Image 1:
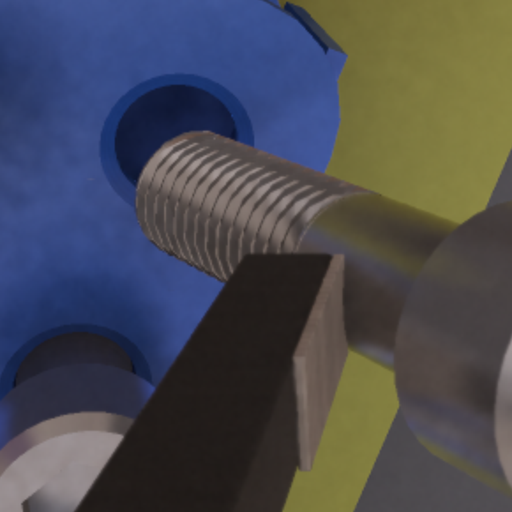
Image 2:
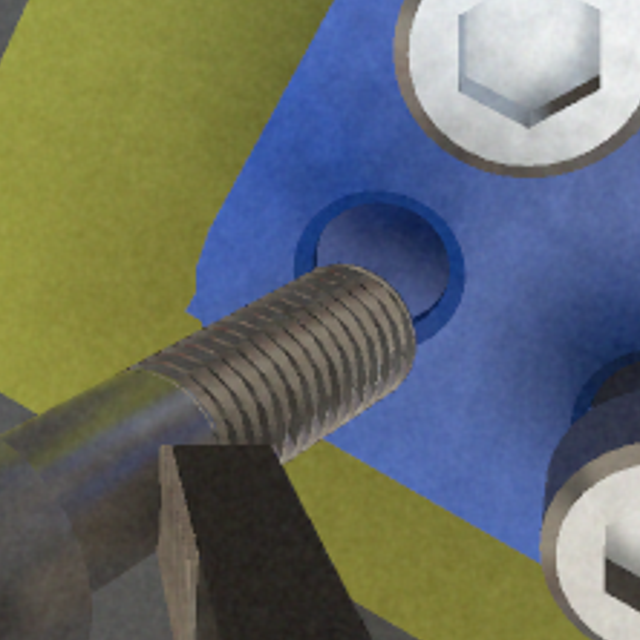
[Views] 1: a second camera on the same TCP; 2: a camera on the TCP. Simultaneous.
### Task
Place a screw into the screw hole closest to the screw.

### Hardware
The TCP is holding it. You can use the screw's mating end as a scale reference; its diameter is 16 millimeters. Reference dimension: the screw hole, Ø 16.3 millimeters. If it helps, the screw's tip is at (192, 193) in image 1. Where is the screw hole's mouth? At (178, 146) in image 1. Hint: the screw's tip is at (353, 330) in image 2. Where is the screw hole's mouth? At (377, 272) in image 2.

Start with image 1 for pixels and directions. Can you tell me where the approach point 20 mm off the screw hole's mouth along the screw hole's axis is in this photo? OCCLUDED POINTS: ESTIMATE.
(192, 189)

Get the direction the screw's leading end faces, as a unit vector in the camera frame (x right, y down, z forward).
[-0.65, -0.15, 0.75]

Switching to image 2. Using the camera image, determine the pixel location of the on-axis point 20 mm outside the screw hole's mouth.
(354, 326)

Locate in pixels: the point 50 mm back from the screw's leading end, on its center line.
(66, 501)

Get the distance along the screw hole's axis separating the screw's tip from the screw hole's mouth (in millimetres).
21.5 mm

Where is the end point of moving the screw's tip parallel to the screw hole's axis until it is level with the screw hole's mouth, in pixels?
(379, 272)

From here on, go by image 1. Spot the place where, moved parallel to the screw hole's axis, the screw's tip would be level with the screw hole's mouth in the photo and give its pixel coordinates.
(177, 147)

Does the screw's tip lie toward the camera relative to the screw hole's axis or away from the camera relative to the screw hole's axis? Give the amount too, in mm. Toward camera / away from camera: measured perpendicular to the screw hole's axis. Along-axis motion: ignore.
0.0 mm

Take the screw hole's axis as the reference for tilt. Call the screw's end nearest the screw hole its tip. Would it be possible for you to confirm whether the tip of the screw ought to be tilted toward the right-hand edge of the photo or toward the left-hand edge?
It ought to be tilted toward the right-hand edge.

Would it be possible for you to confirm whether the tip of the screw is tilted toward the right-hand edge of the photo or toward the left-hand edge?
It is tilted toward the left-hand edge.
